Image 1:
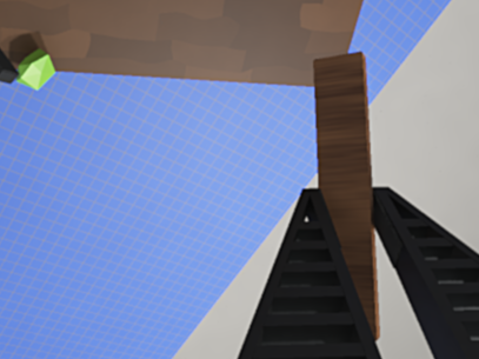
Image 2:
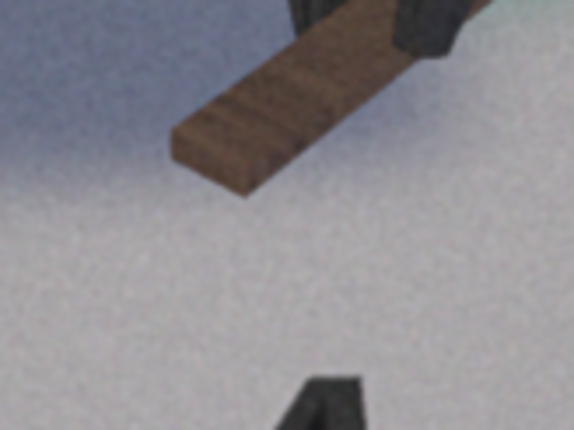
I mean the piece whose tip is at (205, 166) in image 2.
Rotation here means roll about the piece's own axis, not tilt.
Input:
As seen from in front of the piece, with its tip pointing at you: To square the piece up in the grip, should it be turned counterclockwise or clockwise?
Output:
Counterclockwise

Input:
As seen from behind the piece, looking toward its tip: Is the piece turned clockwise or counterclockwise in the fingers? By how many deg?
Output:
29 degrees counterclockwise

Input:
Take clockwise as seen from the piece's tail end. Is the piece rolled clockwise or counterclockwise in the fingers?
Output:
Counterclockwise
